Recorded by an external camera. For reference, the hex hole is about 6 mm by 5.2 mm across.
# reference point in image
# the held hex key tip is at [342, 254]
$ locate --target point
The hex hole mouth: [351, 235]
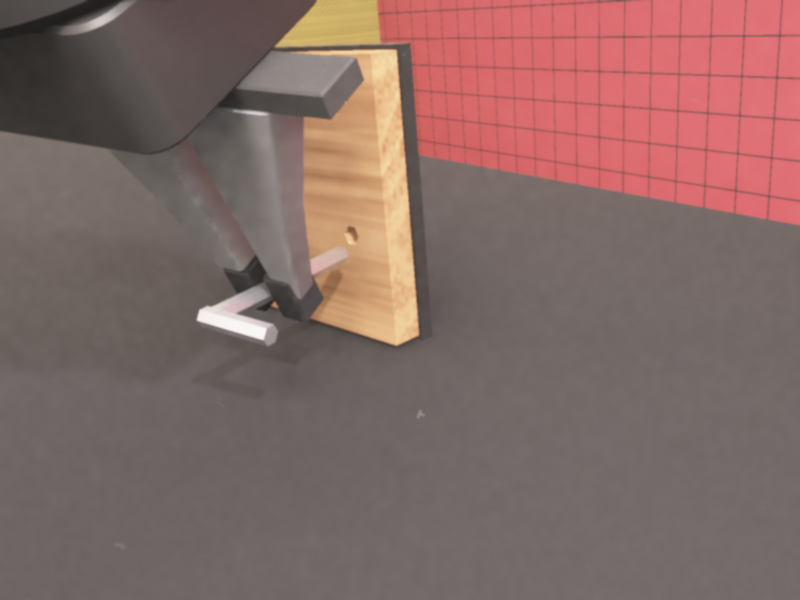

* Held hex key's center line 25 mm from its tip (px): [288, 280]
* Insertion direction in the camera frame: [0.70, -0.29, 0.65]
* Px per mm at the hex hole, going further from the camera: 2.1
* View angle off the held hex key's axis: 42 deg
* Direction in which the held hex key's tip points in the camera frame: [0.54, -0.34, 0.77]
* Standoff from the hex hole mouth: 4.7 mm
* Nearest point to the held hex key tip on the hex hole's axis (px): [339, 238]
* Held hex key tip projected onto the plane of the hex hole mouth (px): [353, 250]
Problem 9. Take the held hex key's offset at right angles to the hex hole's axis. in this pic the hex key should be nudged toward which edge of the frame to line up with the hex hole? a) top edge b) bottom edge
a
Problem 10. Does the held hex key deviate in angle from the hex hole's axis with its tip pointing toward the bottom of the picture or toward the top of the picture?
Up
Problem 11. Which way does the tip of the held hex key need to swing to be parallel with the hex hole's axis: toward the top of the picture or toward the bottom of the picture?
Down
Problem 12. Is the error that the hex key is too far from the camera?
Yes
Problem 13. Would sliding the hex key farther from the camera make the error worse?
Yes
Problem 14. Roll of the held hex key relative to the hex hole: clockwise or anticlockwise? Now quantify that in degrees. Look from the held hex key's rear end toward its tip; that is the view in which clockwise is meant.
Clockwise, 5 deg
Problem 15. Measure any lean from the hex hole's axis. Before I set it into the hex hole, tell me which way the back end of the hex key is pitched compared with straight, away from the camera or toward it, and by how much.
Toward the camera by 11°
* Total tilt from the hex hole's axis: 12 deg
